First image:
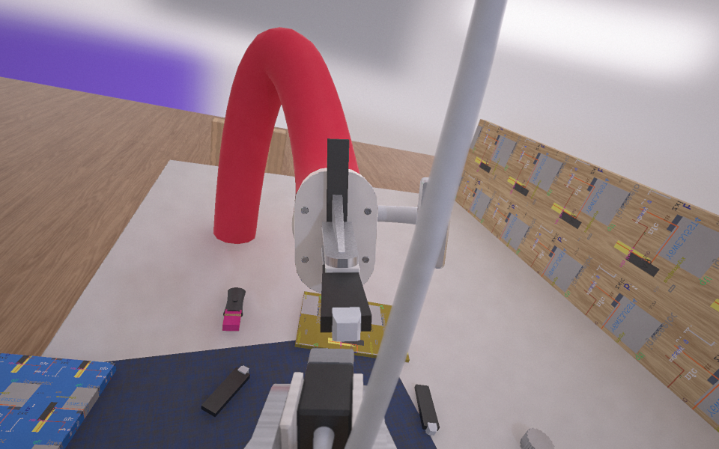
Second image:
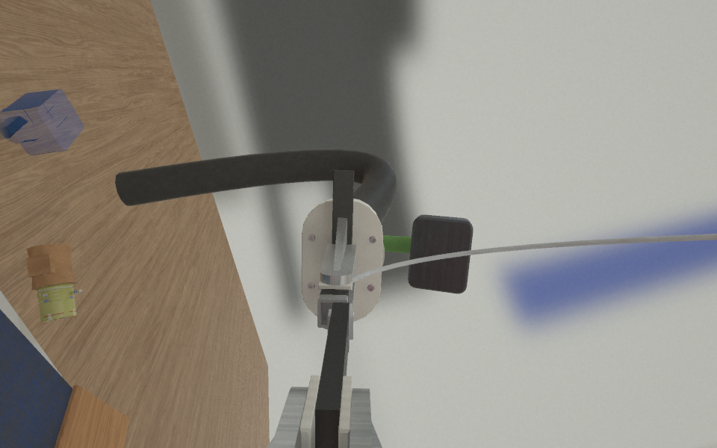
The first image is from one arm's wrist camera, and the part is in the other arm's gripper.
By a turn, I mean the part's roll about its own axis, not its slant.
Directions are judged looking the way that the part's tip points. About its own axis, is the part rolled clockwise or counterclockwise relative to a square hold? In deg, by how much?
0°
